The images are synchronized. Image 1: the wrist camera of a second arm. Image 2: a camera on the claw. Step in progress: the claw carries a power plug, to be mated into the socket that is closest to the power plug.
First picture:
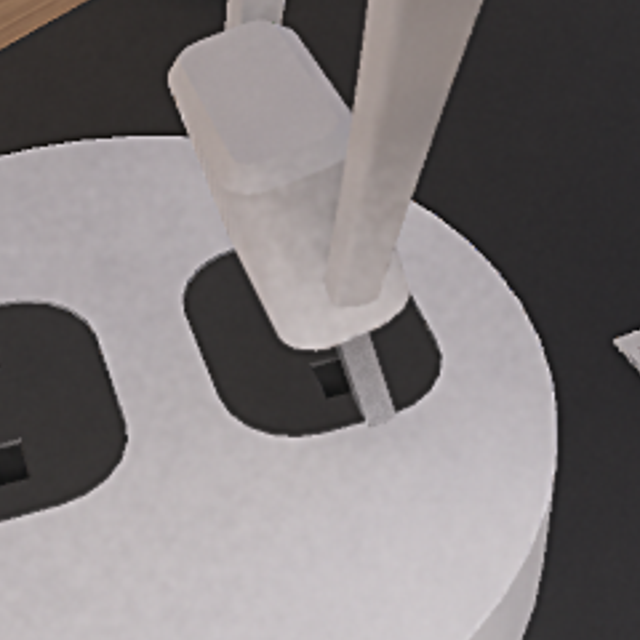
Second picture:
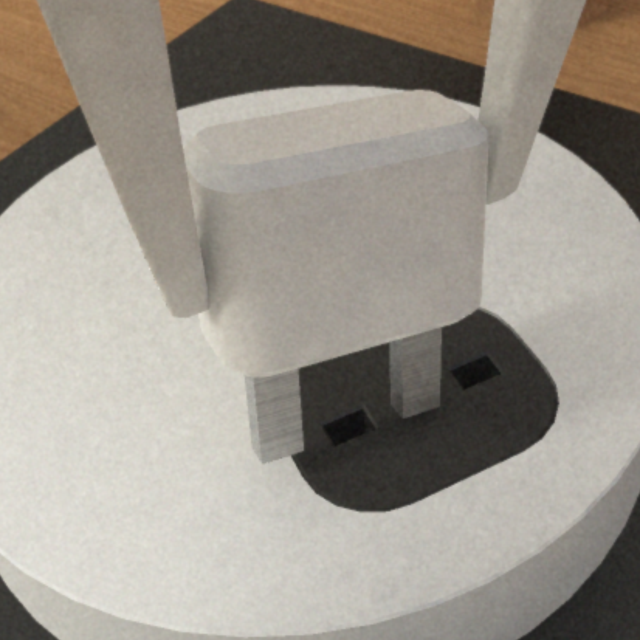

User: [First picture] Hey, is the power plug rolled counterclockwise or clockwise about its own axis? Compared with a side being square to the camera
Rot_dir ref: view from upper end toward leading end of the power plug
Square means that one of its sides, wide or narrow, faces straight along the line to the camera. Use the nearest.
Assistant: counterclockwise

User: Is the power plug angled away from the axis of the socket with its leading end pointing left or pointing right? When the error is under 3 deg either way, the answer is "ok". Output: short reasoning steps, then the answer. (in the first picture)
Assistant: Leading end at (351, 365)
30 mm back along its center line: (293, 199)
If it were straight, that would be at (347, 203)
The difference has a component of 54.1 px left
At about 7.75 px/mm, that's 54.1 / 7.75 = 7.0 mm
Its upper end leans asin(7.0 / 30) = 13° that way, so its leading end points right
Final answer: right

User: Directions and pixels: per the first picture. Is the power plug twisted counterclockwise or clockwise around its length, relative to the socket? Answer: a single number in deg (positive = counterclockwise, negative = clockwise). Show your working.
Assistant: Across its leading end, its midline runs from (338, 371) to (364, 360)
Matched to the socket, that would run from (338, 371) to (364, 360)
So it's rolled about 0°
Final answer: 0

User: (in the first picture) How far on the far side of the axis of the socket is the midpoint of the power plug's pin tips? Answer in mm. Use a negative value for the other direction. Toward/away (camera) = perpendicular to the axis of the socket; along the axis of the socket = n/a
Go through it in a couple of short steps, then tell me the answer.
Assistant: The first picture: leading end at (351, 365), socket at (310, 326)
The second picture: leading end at (348, 429), socket at (413, 397)
Let g be the gap along the axis, d the offset away from the first picture's camera, and s the offset to the right in the first picture
s ≈ 5.8 mm
In the first picture it looks -5.9 mm out along the axis: 0.72 g + 0.7 d - 0.01 s = -5.9
In the second picture it looks -9.7 mm across the axis (right is positive): 0.99 d + 0.15 s = -9.7
Solving: g = 2.3 mm, d = -10.7 mm
Final answer: -10.7

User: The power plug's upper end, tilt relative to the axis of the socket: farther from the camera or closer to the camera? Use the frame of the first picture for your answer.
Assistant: farther

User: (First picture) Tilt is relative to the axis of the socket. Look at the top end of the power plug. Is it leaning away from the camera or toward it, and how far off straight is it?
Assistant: Away from the camera, 4 degrees

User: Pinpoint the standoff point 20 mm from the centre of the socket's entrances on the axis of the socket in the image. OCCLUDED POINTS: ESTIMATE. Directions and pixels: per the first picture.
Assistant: (304, 224)

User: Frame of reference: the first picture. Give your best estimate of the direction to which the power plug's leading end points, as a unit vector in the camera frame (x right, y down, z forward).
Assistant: [0.21, 0.70, 0.68]

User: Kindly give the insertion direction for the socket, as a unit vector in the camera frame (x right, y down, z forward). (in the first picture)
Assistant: [-0.03, 0.68, 0.73]

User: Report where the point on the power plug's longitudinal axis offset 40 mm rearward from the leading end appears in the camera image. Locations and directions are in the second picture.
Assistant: (339, 178)

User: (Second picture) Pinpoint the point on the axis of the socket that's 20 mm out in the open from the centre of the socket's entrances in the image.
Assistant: (409, 306)

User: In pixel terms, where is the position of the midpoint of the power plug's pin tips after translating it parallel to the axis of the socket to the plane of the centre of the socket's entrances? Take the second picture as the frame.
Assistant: (349, 439)

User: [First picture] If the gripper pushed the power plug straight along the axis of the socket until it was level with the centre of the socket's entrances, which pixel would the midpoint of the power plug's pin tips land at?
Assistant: (351, 377)
